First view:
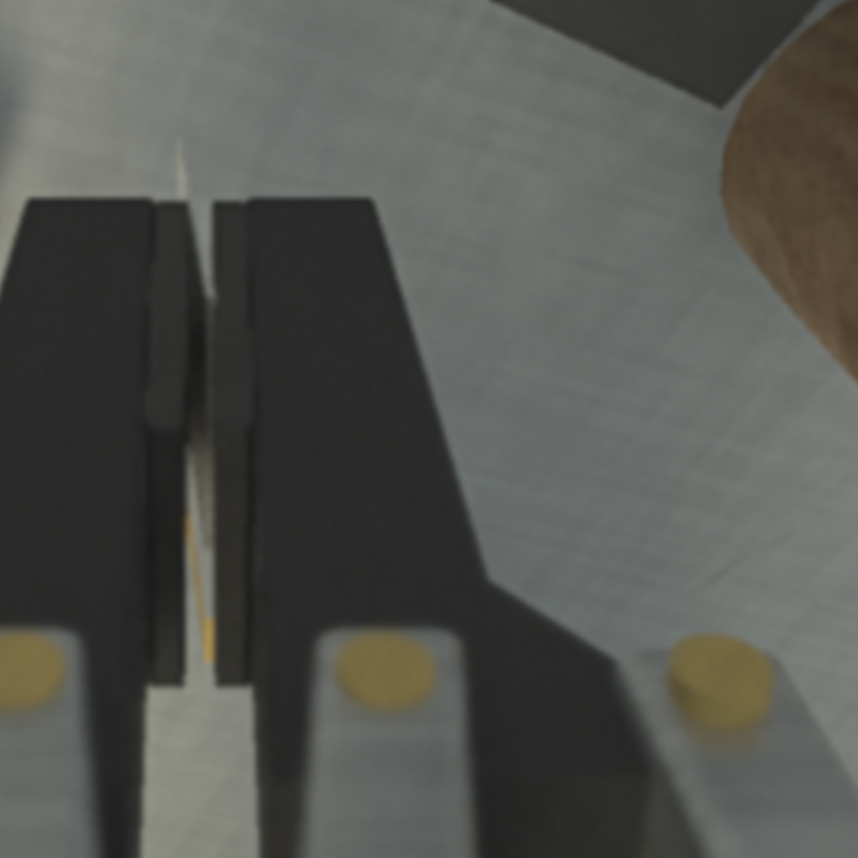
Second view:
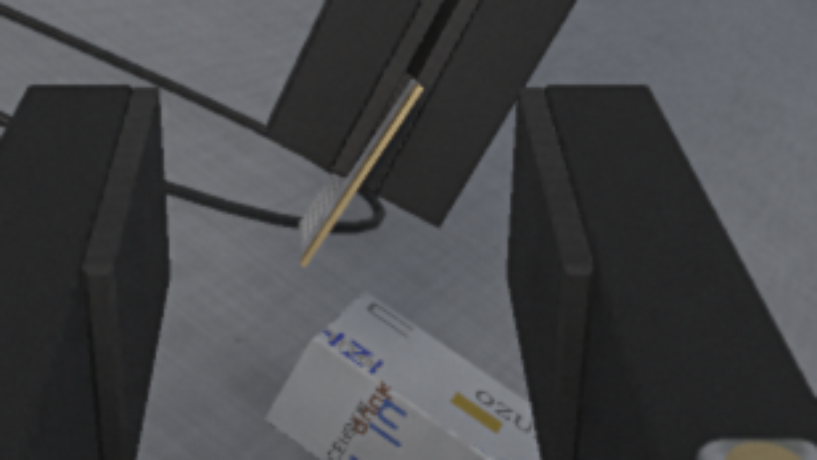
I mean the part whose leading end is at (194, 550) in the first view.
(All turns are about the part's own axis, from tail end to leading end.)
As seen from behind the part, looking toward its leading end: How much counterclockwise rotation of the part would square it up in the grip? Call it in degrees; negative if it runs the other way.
-5
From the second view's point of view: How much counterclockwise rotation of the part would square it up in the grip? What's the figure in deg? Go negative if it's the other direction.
5
